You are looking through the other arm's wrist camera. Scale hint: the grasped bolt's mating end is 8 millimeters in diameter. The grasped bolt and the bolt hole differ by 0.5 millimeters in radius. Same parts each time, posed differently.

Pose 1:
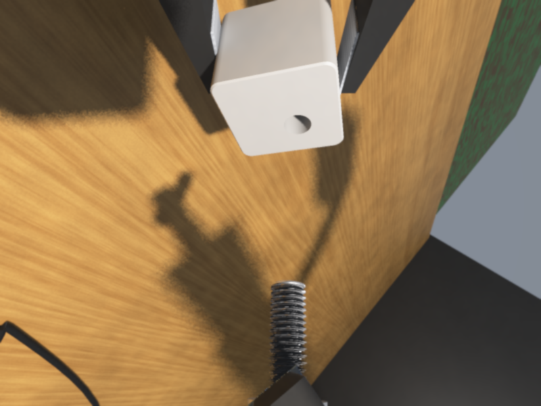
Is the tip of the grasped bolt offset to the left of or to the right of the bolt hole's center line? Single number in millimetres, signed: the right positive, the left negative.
-2.6

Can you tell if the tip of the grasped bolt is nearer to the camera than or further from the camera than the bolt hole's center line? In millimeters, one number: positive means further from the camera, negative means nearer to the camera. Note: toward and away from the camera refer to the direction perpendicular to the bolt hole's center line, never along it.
-6.3
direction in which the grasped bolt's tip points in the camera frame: [0.03, -0.88, 0.48]

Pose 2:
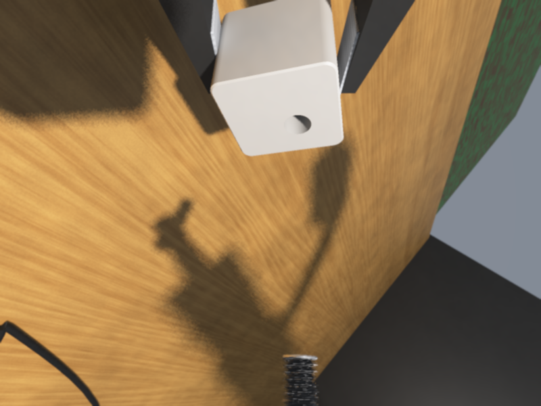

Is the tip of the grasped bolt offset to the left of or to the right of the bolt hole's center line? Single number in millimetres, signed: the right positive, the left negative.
0.0

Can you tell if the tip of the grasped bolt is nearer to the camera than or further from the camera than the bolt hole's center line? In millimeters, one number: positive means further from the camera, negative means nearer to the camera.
0.0
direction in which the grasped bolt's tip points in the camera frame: [0.03, -0.88, 0.48]

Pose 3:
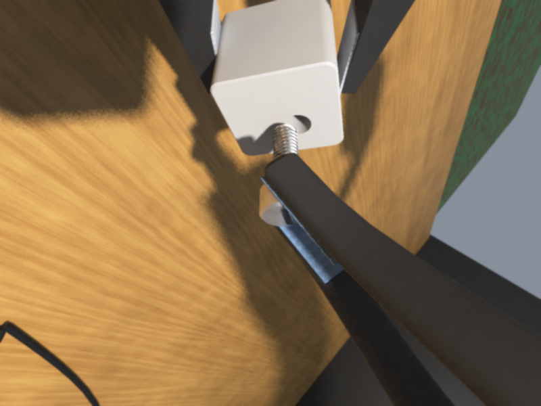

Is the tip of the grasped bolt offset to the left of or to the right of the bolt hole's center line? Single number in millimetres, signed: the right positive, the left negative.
-3.9
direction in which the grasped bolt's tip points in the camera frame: [0.01, -0.88, 0.47]

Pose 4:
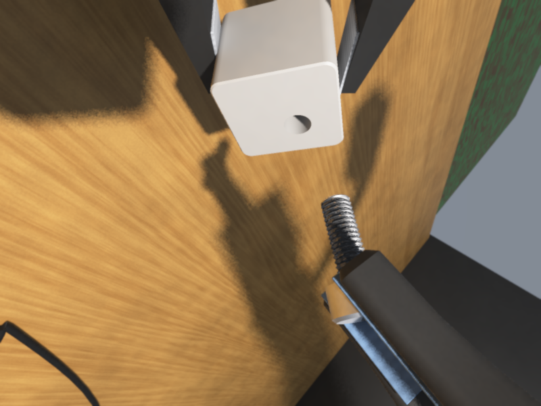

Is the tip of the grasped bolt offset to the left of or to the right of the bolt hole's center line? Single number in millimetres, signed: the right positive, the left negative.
9.9

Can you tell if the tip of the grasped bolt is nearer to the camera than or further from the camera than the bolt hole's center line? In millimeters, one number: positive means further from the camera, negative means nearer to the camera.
-2.2
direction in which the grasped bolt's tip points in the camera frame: [-0.15, -0.88, 0.45]

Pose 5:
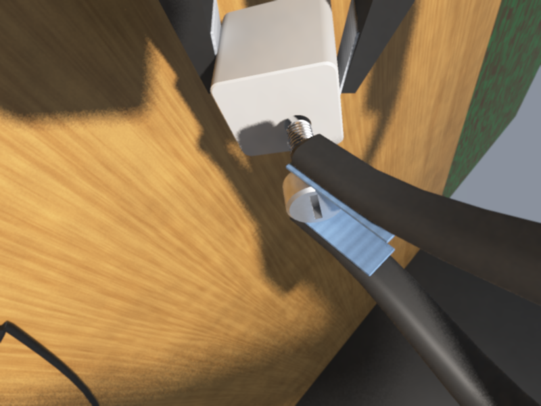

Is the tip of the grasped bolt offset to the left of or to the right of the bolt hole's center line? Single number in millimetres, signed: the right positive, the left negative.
0.5

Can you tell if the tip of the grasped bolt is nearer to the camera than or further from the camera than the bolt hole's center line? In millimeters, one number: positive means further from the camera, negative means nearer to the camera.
-2.9
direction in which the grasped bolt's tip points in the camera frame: [-0.09, -0.79, 0.61]

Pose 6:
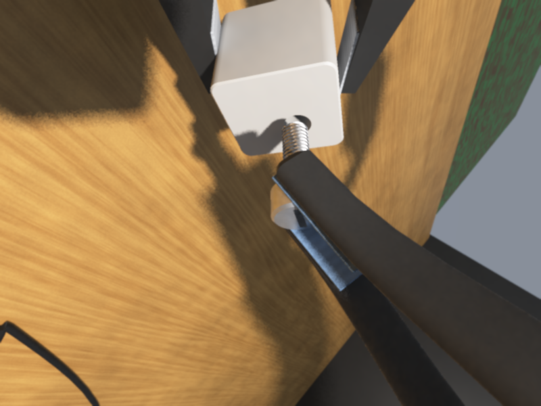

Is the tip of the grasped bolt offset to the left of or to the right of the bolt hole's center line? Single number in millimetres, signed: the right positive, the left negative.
-0.9

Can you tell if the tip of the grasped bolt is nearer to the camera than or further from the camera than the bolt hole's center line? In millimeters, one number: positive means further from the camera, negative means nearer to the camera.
-4.4
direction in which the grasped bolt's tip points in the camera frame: [-0.01, -0.87, 0.49]

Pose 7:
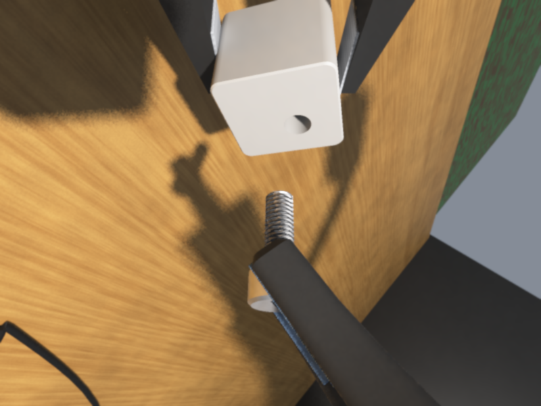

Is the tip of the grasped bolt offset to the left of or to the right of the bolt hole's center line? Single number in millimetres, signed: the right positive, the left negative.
-5.4
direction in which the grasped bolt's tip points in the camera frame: [0.01, -0.86, 0.51]

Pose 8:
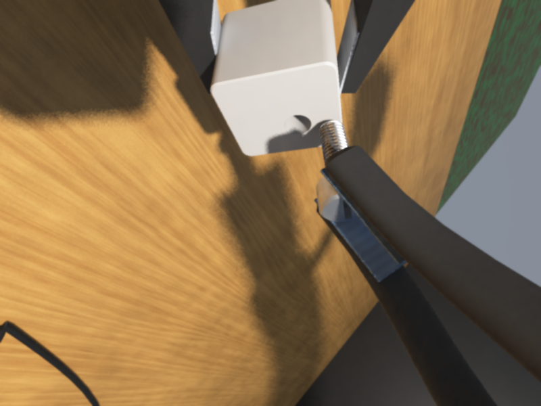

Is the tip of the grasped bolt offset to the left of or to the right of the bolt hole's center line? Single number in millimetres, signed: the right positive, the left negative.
10.7
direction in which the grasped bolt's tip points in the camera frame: [-0.04, -0.84, 0.53]
